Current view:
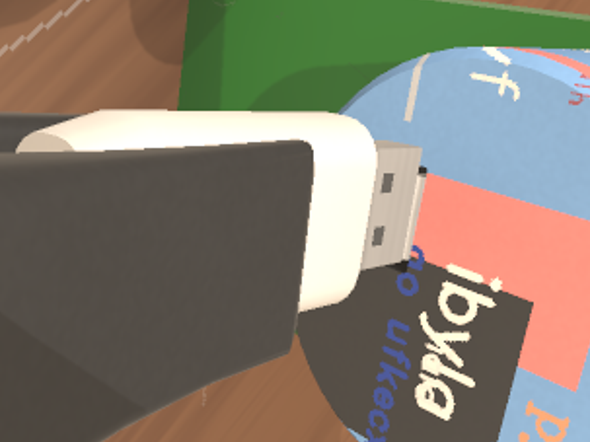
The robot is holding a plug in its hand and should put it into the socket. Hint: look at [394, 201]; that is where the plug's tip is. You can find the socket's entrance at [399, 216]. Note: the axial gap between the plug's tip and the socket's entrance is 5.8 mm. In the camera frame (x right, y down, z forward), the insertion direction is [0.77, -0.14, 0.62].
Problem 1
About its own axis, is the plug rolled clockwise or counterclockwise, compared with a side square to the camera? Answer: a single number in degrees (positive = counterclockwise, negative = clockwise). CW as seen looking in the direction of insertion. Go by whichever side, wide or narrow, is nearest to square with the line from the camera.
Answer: -18
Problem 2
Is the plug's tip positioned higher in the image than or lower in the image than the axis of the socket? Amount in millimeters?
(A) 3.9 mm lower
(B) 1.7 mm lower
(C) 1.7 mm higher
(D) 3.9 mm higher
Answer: C
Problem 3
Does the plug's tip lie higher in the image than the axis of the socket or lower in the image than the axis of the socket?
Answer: Higher
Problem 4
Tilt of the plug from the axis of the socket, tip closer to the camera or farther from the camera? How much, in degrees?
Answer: Farther, 5°
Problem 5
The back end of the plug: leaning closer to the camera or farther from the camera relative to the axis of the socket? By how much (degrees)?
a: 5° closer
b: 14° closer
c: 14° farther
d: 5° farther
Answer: a
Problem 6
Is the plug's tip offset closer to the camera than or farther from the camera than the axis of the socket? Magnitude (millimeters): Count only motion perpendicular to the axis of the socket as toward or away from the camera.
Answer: Closer, 4.0 mm
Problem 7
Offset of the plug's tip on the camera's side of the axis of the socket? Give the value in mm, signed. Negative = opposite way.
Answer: 4.0
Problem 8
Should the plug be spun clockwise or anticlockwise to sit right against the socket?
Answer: clockwise
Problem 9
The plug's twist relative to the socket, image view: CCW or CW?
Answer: CCW
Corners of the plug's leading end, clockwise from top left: [385, 139], [424, 147], [403, 262], [366, 251]
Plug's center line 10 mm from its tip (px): [337, 207]
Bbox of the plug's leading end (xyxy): [366, 139, 424, 262]
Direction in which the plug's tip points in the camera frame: [0.71, -0.12, 0.69]
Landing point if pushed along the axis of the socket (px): [427, 196]
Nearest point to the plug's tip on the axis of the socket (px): [366, 221]
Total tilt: 5°
